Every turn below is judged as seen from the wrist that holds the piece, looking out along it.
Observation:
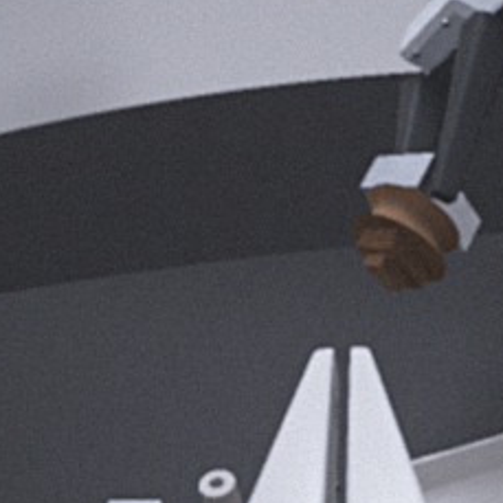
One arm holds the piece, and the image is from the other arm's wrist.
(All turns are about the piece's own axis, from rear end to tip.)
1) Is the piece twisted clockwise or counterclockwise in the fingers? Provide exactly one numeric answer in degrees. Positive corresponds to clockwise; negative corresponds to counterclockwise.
-28
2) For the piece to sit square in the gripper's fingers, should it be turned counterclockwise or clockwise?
Clockwise
